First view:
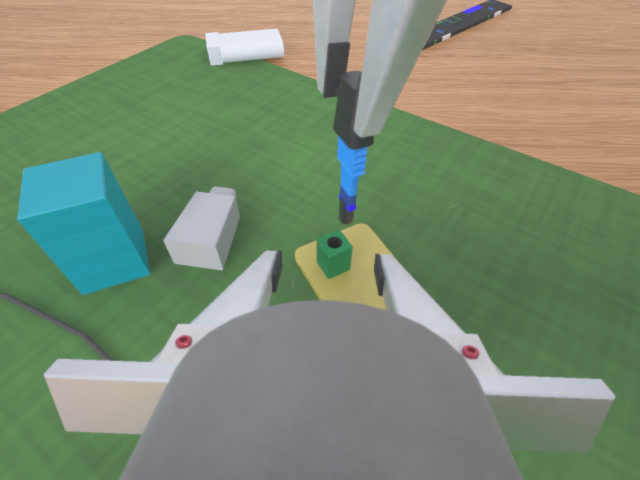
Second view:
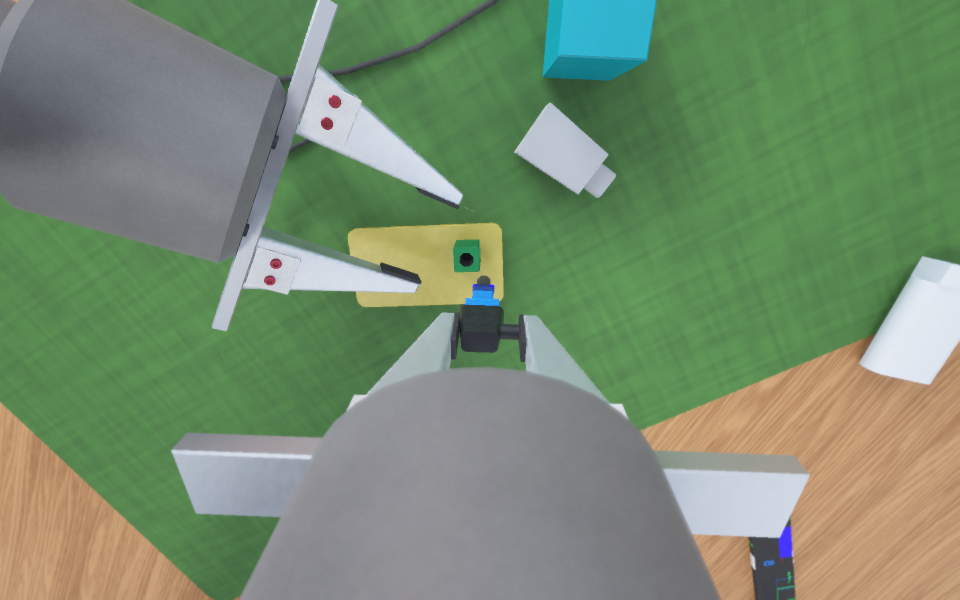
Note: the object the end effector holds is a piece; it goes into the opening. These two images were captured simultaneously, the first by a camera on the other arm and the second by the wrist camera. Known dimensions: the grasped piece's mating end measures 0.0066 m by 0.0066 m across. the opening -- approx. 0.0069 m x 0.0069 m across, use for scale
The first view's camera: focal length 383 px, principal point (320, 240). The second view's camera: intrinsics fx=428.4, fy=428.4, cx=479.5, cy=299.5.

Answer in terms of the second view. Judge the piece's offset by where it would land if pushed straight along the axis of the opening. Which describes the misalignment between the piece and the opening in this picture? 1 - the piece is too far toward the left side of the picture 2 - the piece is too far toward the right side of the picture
2
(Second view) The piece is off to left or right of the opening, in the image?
Right
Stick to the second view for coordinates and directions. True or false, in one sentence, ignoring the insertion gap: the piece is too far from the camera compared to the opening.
True, it is too far from the camera.
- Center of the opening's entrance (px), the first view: (334, 242)
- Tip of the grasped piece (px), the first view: (345, 220)
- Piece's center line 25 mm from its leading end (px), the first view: (349, 180)
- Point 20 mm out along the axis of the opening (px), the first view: (336, 211)
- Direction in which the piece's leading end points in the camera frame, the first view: [-0.01, 0.65, 0.76]
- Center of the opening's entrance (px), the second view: (466, 259)
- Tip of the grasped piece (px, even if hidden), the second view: (483, 281)
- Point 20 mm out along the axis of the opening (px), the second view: (463, 271)
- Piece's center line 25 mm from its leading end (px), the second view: (482, 298)
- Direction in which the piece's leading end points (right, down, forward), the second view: [0.03, -0.34, 0.94]
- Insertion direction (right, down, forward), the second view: [0.03, -0.34, 0.94]
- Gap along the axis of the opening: 2 mm
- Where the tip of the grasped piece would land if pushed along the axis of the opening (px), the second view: (484, 280)
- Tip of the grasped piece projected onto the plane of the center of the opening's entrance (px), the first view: (345, 222)
